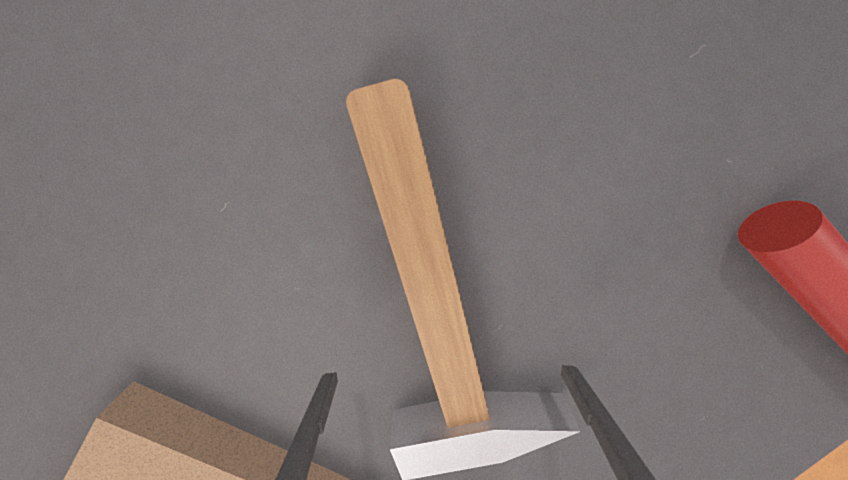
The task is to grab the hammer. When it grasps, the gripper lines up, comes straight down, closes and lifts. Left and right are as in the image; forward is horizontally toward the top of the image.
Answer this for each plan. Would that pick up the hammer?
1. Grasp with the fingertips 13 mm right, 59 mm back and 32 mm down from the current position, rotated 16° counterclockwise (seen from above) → Yes.
